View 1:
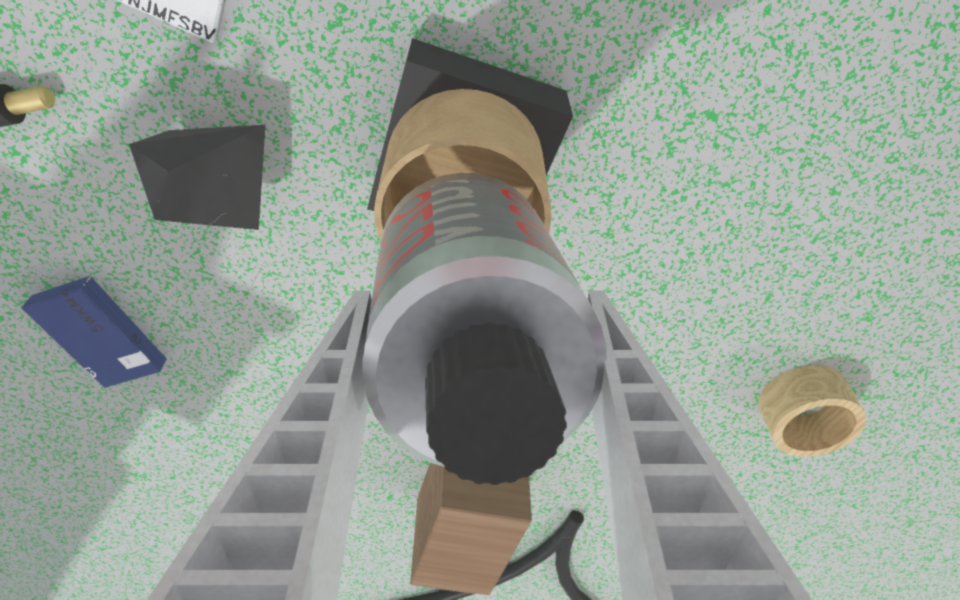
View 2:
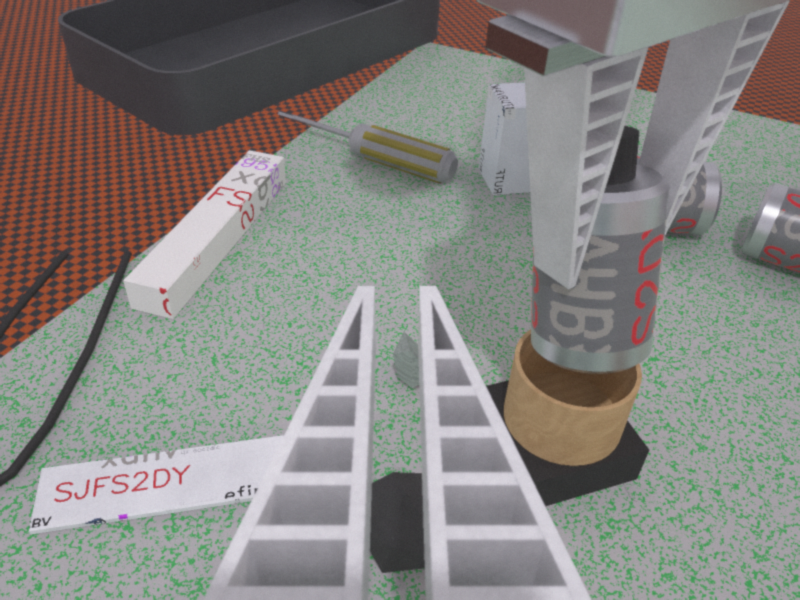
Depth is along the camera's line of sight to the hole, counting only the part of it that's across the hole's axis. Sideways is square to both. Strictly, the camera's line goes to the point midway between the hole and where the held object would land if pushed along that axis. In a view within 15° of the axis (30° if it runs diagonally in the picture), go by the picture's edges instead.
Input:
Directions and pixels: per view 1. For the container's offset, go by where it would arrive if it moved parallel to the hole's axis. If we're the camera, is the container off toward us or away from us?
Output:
away from us
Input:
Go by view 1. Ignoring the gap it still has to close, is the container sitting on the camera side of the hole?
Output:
No
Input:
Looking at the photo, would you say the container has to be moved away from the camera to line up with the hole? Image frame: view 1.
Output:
No
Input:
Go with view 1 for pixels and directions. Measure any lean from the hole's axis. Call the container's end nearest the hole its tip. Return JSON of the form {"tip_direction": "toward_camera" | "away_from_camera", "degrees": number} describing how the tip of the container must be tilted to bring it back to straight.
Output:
{"tip_direction": "toward_camera", "degrees": 15}
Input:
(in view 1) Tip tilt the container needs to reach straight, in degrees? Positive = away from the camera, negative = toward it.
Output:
-15°
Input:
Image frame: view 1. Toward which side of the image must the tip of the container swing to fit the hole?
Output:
Right
